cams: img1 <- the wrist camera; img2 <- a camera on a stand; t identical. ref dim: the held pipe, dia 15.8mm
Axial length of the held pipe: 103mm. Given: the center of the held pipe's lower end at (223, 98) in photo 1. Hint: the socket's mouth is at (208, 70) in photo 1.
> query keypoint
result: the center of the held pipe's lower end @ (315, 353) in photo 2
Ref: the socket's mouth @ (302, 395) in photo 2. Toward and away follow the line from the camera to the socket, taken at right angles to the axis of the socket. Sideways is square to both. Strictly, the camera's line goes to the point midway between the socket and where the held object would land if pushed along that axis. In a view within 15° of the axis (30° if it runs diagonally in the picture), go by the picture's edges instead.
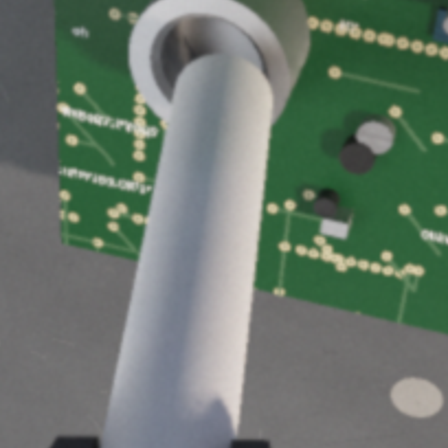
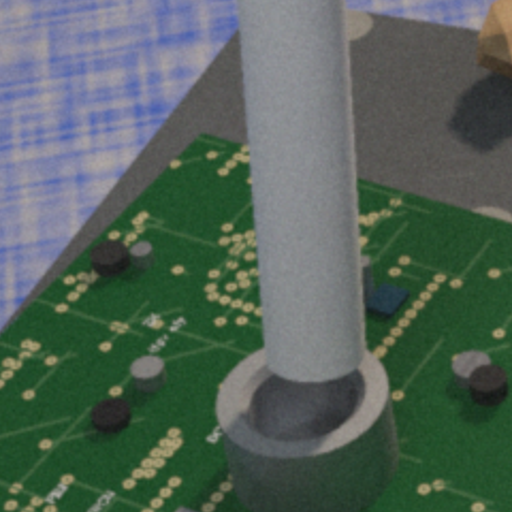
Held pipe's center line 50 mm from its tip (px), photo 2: (296, 72)
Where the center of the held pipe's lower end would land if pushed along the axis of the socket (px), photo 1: (232, 80)
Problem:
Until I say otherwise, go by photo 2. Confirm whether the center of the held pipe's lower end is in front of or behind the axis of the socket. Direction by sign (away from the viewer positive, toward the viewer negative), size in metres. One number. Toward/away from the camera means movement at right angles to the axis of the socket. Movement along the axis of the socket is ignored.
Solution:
0.003
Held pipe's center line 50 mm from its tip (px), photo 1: (193, 290)
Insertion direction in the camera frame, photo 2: [0.05, 0.80, 0.60]
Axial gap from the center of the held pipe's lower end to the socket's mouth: 0.006 m
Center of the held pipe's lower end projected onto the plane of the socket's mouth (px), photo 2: (320, 380)
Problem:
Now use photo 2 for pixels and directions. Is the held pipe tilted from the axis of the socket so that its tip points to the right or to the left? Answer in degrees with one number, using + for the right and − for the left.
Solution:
-6
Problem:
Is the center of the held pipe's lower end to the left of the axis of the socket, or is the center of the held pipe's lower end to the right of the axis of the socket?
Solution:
Right
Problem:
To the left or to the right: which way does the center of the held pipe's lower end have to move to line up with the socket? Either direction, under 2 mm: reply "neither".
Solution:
Left
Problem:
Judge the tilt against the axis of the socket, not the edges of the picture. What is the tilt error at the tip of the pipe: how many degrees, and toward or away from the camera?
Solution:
9° toward the camera
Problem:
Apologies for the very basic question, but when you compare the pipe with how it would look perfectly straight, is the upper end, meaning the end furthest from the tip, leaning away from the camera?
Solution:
Yes
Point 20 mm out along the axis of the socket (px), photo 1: (174, 135)
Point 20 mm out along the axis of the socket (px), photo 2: (284, 302)
